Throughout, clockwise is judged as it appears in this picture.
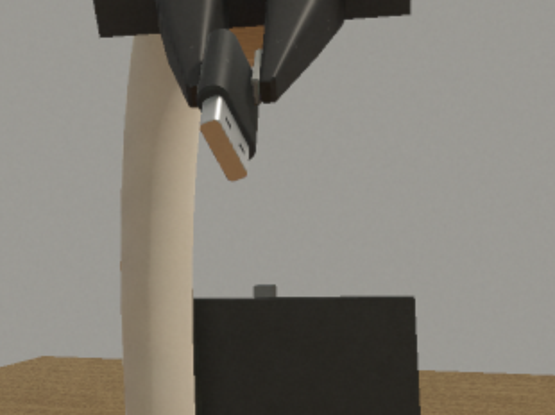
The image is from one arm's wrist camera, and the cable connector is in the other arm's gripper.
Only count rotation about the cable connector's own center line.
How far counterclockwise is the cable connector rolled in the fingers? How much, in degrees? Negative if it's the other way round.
19.3
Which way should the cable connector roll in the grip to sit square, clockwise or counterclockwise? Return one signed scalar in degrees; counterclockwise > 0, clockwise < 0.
-19.3
